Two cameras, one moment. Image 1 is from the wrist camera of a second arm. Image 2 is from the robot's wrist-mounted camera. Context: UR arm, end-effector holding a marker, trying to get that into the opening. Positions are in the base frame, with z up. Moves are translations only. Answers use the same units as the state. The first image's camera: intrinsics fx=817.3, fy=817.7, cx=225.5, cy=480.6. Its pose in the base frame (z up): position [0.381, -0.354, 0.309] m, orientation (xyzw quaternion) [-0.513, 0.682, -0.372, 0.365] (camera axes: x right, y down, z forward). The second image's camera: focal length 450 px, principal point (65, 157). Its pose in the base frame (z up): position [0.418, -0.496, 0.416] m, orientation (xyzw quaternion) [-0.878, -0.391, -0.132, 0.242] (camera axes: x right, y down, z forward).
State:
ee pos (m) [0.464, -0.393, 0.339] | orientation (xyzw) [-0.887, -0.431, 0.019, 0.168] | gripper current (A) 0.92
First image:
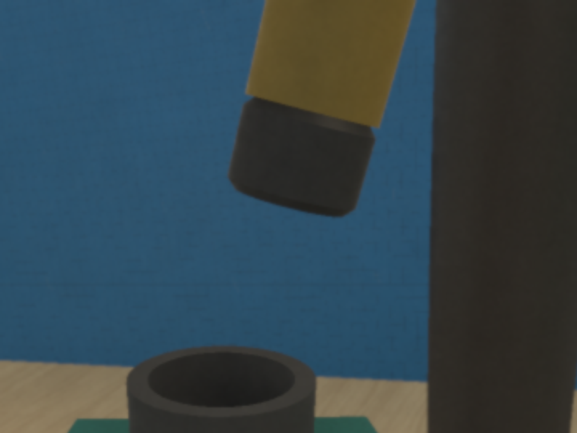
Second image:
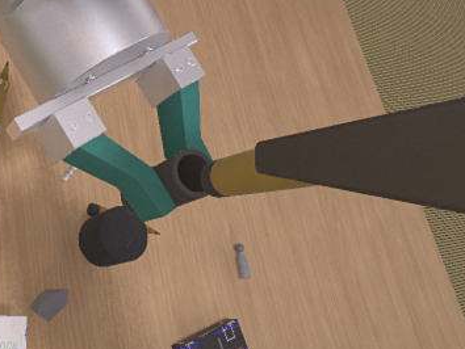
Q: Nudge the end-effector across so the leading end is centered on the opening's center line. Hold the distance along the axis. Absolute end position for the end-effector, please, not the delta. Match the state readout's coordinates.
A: [0.461, -0.385, 0.340]
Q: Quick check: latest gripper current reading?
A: 0.92 A
